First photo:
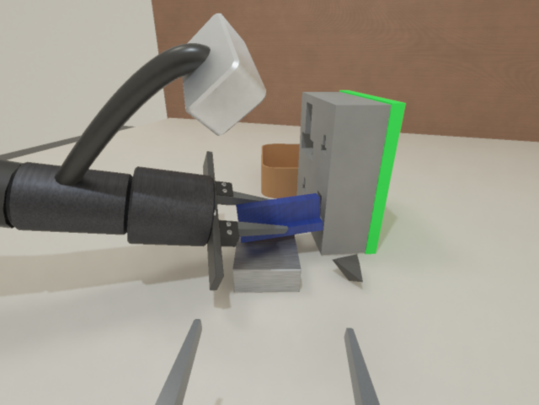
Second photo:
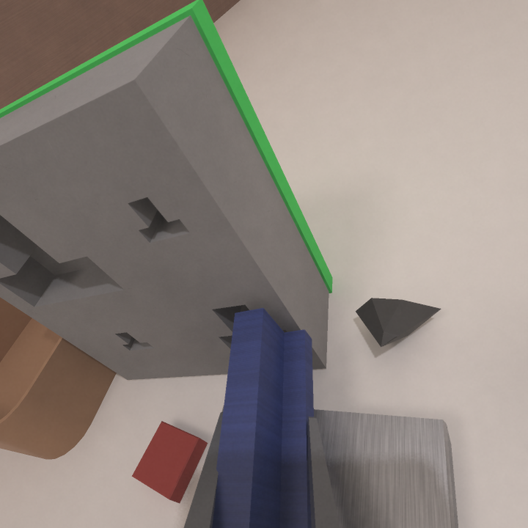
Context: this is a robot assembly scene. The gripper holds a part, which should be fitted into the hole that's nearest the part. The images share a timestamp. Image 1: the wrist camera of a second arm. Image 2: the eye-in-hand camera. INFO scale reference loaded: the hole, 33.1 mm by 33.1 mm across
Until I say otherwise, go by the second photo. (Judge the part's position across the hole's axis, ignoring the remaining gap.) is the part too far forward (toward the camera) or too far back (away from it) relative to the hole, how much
too far forward, 9.7 mm
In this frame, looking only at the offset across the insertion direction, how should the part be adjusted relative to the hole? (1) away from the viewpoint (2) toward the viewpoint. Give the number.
1
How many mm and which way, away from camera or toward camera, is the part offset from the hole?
9.7 mm toward the camera.
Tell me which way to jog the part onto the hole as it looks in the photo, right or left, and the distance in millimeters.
Left, 7.7 millimeters
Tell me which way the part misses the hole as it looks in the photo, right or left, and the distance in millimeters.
Right, 7.7 millimeters
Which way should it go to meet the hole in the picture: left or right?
Left
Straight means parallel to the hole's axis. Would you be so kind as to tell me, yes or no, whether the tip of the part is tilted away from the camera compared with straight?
No
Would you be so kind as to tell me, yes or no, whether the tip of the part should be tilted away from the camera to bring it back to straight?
Yes
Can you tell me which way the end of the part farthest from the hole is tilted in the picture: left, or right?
Right
